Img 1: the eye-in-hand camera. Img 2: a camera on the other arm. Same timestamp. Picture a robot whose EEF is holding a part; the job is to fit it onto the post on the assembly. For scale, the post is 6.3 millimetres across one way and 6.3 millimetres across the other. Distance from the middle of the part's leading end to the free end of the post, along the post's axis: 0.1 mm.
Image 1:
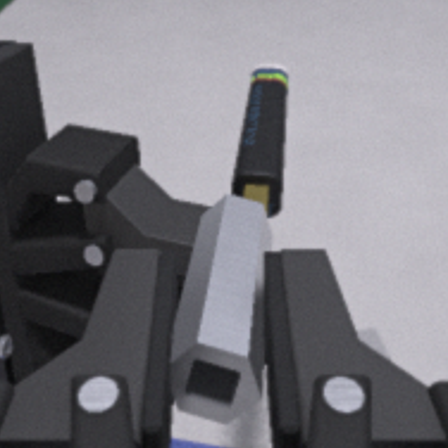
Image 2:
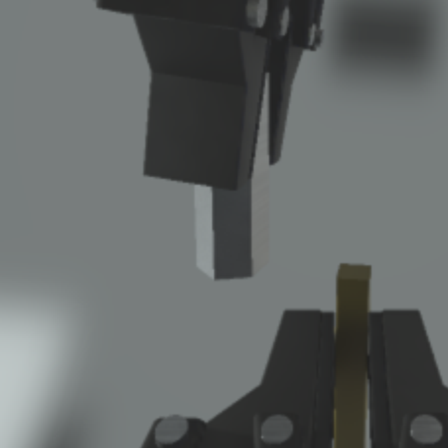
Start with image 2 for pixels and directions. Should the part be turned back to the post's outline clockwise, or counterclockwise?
counterclockwise
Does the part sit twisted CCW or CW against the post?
It sits twisted 13.5° CW.
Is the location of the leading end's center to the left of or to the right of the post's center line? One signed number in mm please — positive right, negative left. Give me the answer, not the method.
-23.5
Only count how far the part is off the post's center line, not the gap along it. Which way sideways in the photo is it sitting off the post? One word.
left
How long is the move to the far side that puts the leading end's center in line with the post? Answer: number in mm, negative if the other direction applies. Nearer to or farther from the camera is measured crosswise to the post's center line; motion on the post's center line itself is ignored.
-3.7
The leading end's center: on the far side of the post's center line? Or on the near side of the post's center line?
Far side
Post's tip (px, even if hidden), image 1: (241, 329)
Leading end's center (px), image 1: (237, 224)
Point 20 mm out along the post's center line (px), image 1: (231, 413)
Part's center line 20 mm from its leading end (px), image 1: (226, 295)
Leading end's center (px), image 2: (233, 265)
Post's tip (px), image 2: (354, 271)
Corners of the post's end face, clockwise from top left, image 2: (339, 263), (371, 265), (369, 280), (336, 278)
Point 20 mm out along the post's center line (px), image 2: (356, 172)
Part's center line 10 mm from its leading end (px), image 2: (232, 217)
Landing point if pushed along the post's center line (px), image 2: (233, 266)
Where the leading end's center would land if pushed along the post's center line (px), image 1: (237, 224)
